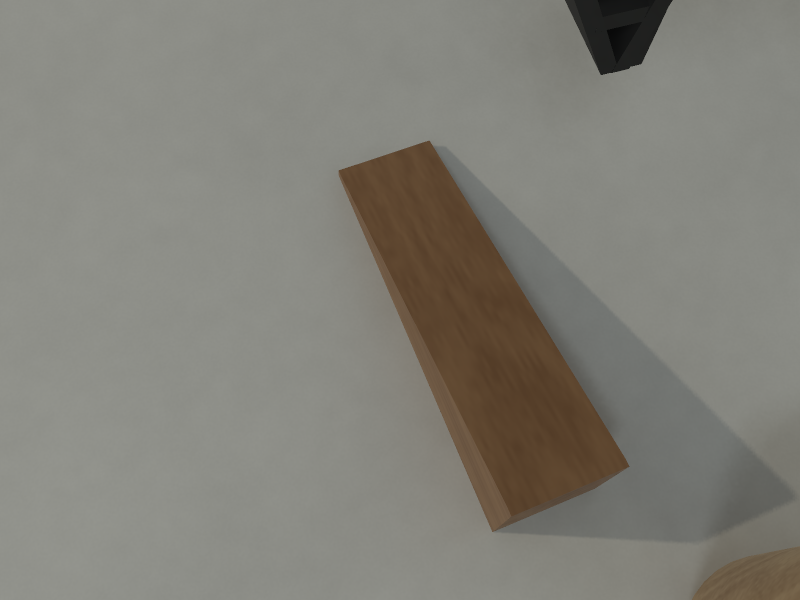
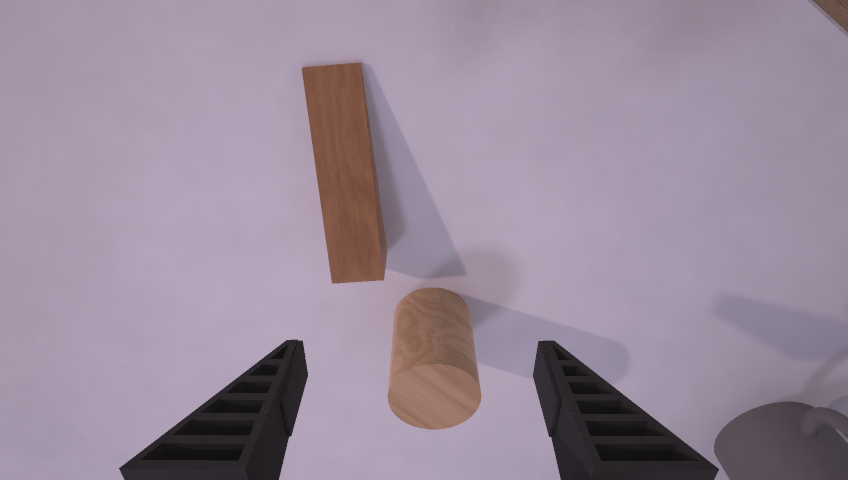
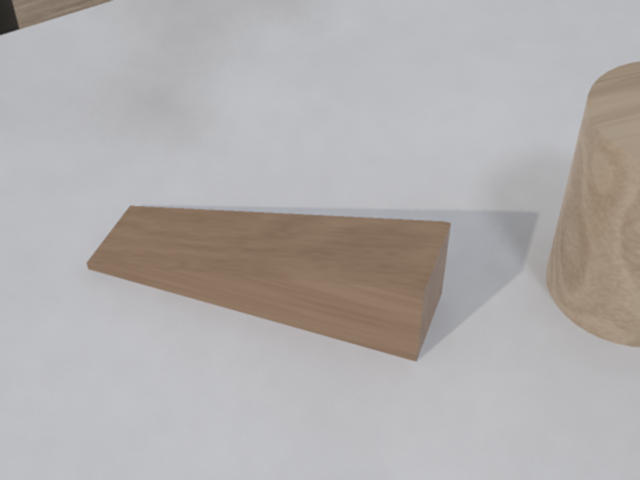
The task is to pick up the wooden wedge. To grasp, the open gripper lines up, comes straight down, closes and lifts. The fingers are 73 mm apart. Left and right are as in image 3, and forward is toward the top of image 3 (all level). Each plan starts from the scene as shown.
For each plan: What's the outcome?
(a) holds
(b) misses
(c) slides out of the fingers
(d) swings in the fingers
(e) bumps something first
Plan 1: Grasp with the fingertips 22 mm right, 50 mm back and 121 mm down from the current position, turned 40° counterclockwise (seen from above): c
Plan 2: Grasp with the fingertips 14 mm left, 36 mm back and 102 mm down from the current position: b
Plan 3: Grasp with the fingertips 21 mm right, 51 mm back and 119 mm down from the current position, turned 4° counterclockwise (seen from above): a
